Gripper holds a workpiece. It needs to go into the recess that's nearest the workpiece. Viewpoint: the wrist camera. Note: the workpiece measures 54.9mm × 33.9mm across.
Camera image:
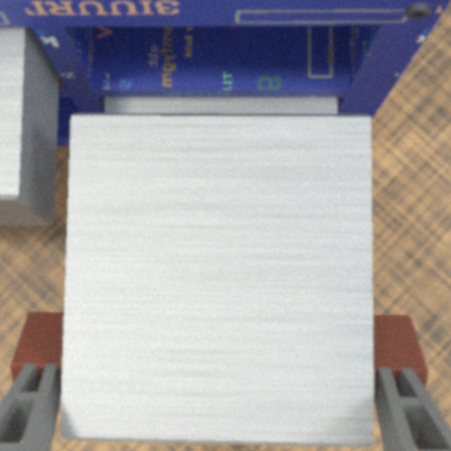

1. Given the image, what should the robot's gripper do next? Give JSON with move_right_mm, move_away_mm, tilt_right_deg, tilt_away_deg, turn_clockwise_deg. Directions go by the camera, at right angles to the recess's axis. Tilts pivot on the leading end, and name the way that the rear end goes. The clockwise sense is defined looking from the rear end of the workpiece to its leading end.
{"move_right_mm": 0.1, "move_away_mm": 0.1, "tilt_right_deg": 0, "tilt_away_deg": 0, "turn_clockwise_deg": 0}
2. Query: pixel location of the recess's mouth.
(220, 60)
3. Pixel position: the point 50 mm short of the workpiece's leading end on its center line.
(216, 384)
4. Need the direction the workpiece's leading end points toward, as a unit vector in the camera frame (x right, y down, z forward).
[0.02, -0.99, 0.12]
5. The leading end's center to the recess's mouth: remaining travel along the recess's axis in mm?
16 mm
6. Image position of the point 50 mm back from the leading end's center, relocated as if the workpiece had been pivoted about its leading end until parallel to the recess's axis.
(217, 384)
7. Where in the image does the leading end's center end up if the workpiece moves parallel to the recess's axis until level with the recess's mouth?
(220, 60)
